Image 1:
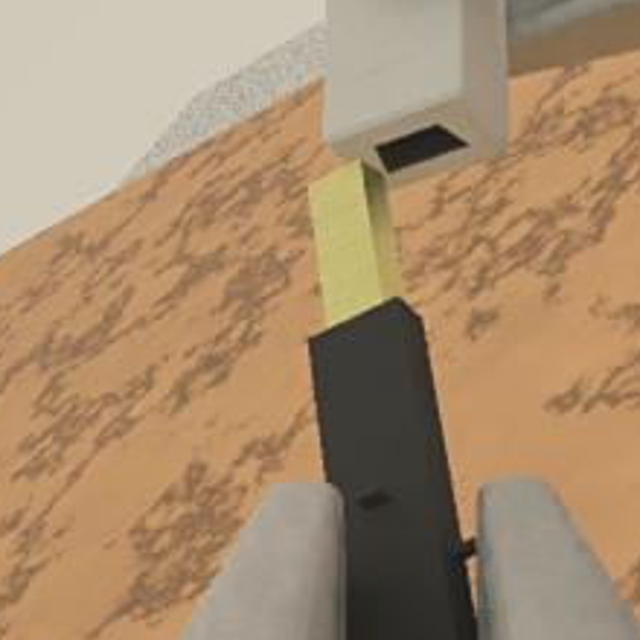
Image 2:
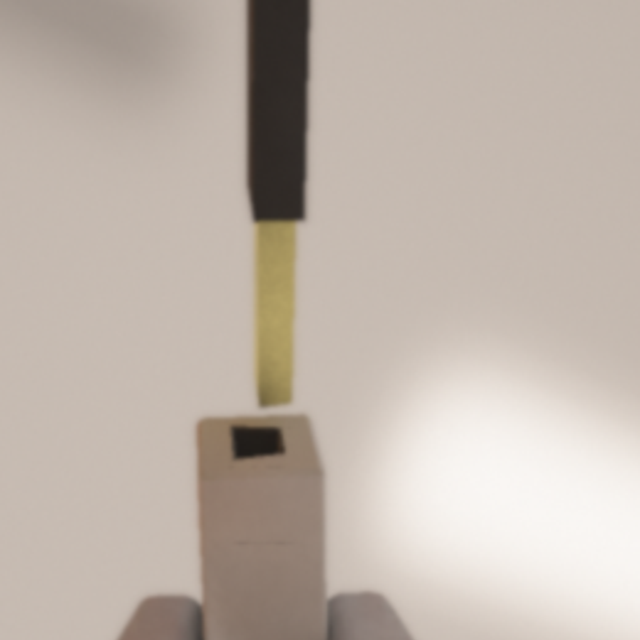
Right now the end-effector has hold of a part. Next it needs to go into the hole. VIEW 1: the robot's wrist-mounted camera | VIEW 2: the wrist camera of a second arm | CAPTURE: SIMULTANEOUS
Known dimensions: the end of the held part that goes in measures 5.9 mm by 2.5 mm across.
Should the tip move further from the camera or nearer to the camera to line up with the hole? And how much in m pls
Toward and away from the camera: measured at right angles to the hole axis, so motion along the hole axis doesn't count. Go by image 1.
0.0017 m nearer
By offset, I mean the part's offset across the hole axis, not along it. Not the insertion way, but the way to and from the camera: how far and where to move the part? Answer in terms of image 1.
1.7 mm closer to the camera
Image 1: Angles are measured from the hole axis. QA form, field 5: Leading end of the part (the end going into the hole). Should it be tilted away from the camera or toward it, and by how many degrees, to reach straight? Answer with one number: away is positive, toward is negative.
-6°
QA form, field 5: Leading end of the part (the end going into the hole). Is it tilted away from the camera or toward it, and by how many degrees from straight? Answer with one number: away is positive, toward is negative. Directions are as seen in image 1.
6°
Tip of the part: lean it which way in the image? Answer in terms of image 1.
Right
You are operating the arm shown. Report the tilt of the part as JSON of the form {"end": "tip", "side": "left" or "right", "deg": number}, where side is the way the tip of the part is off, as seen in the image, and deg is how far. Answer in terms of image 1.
{"end": "tip", "side": "left", "deg": 7}
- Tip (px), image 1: [342, 180]
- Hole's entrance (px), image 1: [417, 147]
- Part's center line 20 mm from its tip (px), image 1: [375, 395]
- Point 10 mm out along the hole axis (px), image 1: [418, 258]
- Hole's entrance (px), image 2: [257, 441]
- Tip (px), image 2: [272, 390]
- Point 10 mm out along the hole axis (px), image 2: [253, 299]
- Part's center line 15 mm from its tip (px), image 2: [275, 190]
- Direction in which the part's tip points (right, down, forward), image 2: [0.00, 0.86, 0.51]
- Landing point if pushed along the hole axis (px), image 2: [273, 414]
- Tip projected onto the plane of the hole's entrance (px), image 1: [342, 161]
